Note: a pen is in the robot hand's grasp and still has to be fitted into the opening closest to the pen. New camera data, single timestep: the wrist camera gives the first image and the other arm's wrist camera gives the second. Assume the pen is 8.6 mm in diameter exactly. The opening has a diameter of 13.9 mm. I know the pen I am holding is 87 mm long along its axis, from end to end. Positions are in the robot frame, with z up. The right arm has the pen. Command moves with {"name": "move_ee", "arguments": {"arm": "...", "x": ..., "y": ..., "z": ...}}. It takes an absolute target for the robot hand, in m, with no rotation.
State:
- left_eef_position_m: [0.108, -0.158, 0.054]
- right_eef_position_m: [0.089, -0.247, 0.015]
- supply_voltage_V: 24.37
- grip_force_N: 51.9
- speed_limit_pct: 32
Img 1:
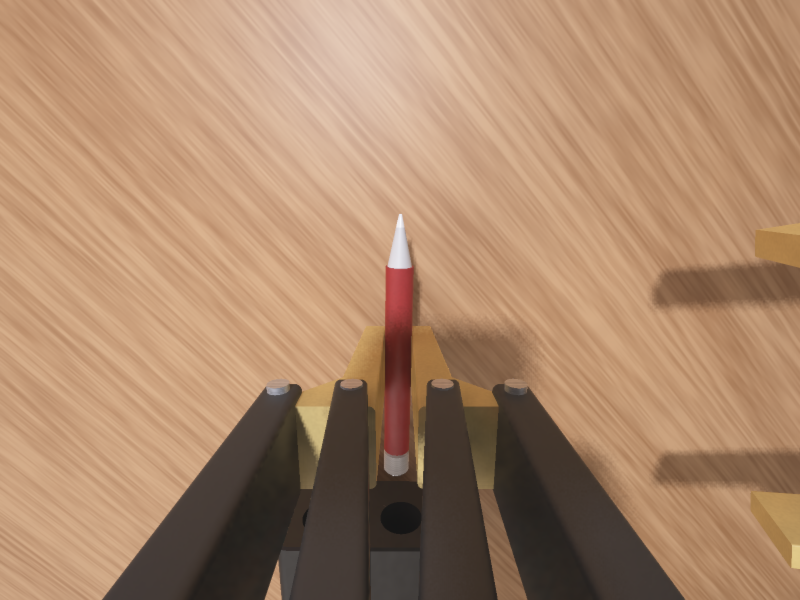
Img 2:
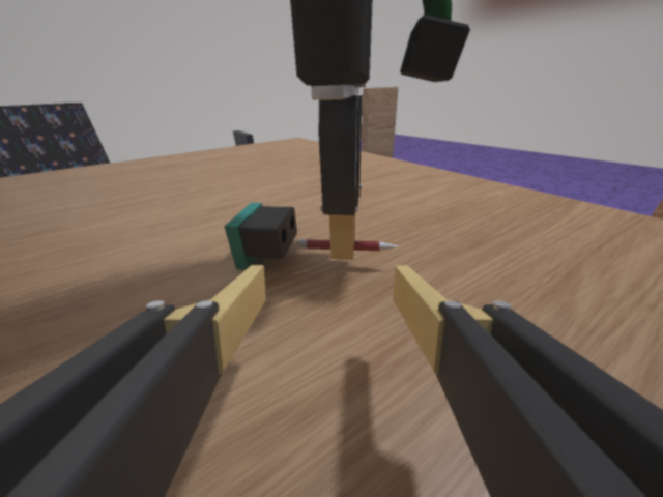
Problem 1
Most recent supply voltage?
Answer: 24.37 V
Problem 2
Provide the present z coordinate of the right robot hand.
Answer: 0.015 m
